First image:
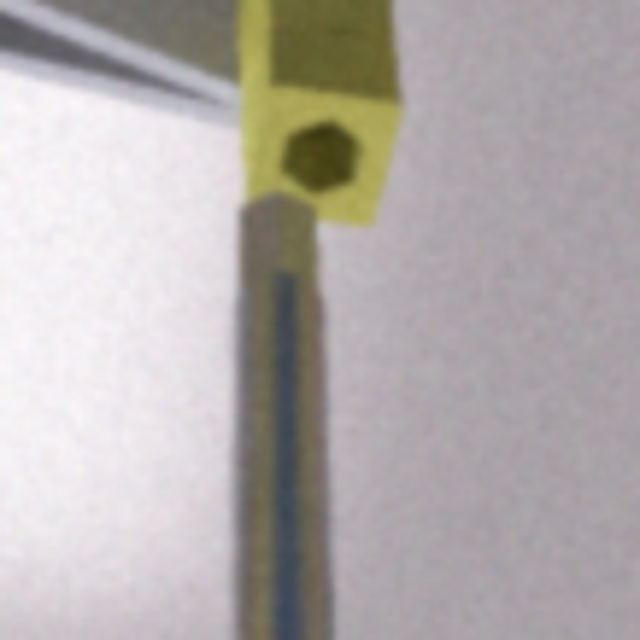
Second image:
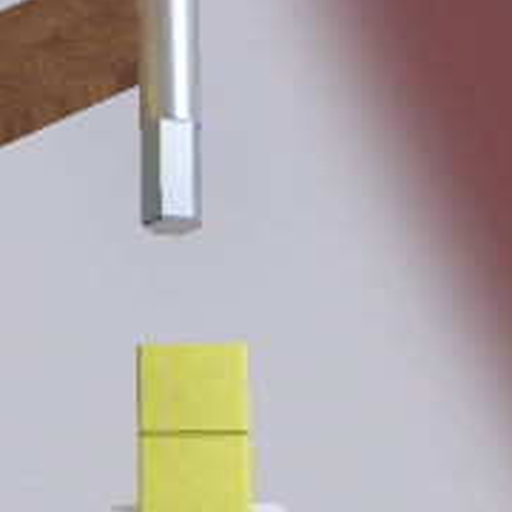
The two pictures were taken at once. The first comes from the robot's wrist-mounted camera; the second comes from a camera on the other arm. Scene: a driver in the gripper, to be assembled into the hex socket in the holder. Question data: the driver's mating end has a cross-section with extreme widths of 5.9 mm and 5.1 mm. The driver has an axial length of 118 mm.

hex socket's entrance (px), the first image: [322, 158]
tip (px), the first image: [278, 223]
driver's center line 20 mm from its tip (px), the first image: [279, 403]
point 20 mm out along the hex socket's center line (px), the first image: [332, 326]
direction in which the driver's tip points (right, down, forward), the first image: [0.02, -0.67, 0.74]
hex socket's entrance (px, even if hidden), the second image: [192, 357]
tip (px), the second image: [171, 228]
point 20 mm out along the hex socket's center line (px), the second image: [189, 160]
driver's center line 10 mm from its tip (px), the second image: [170, 129]
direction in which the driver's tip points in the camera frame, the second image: [0.01, 0.96, -0.27]
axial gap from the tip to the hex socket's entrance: 11.7 mm
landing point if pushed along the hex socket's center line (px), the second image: [173, 347]
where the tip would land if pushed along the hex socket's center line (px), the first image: [274, 128]
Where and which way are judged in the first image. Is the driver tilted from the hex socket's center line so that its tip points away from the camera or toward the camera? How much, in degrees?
away, 0.4 degrees
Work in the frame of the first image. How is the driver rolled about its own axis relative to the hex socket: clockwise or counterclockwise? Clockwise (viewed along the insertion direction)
counterclockwise
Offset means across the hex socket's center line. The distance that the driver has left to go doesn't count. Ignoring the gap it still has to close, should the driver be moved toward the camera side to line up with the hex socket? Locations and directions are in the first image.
No
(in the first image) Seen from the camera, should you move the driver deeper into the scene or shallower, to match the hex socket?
Deeper
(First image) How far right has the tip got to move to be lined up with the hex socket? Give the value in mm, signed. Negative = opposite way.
+3.1
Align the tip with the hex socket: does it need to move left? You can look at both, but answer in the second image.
no
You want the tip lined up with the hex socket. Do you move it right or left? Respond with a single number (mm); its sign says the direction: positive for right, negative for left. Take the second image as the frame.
+1.7
